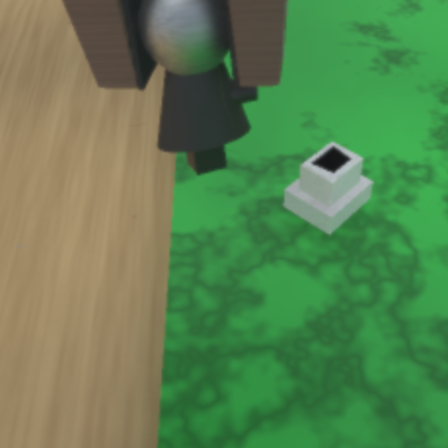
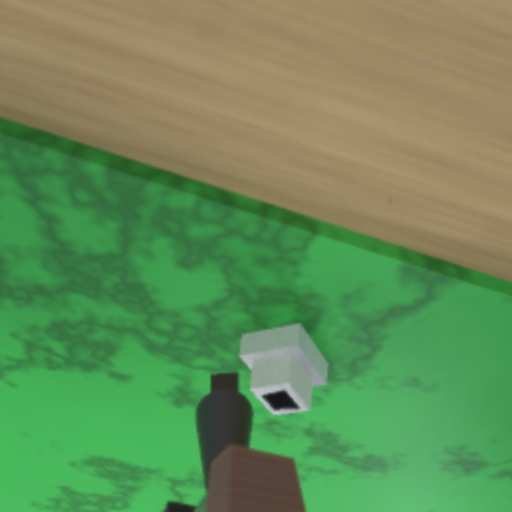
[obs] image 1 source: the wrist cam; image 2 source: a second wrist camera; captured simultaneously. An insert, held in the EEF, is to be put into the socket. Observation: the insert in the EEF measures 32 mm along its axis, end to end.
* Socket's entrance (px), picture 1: (332, 160)
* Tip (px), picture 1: (209, 165)
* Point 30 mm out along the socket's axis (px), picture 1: (348, 27)
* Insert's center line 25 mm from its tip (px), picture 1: (188, 22)
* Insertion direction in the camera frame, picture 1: [-0.09, 0.79, 0.61]
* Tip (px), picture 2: (224, 383)
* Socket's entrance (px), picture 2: (280, 401)
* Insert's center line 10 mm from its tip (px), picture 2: (224, 444)
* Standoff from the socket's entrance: 13.3 mm
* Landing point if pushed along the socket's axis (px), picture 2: (235, 308)
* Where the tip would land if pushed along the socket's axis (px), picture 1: (210, 223)
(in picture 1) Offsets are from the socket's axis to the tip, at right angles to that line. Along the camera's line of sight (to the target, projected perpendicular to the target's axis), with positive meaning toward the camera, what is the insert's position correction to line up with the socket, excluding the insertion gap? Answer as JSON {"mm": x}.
{"mm": -19.1}
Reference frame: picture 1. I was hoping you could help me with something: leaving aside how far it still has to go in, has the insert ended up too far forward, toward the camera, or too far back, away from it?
forward
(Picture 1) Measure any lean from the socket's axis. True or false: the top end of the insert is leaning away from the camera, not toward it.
True
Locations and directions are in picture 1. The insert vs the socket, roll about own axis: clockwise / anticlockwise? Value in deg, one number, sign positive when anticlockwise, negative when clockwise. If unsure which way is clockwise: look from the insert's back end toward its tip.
-29
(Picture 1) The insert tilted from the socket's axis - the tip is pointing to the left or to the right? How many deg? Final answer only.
Right, 6 deg
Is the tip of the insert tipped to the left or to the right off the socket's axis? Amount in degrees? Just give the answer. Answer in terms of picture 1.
Right, 6 deg
